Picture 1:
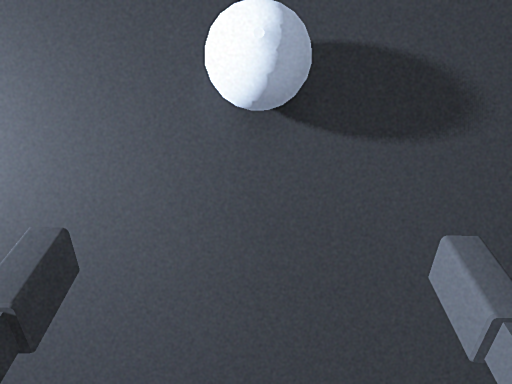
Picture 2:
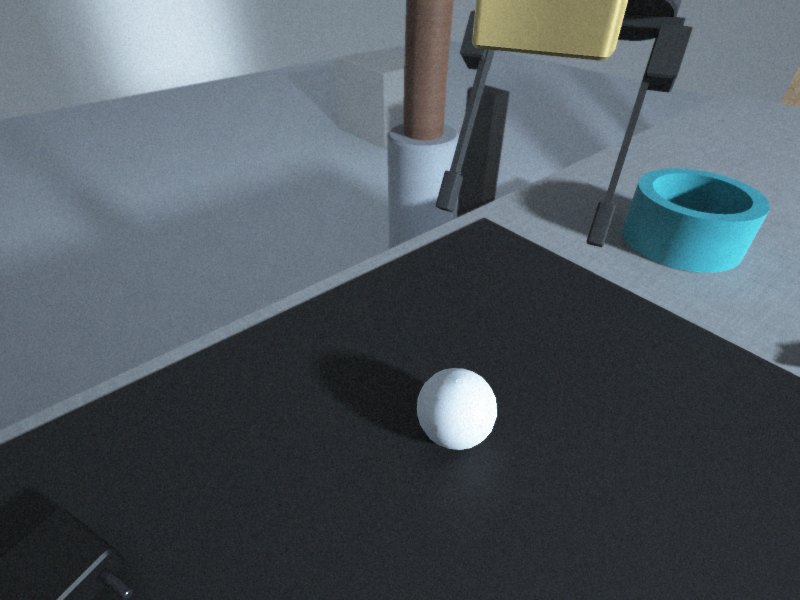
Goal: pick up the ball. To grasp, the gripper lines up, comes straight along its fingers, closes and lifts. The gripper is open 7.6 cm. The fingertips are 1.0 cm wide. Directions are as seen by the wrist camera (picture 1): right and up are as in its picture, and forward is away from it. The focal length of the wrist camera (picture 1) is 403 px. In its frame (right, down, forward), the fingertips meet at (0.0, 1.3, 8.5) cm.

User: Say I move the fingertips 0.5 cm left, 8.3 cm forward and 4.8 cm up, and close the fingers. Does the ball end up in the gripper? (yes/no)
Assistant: no

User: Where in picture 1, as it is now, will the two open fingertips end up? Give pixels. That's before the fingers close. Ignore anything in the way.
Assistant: (152, 106) and (334, 109)

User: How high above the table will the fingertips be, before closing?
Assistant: 1.7 cm
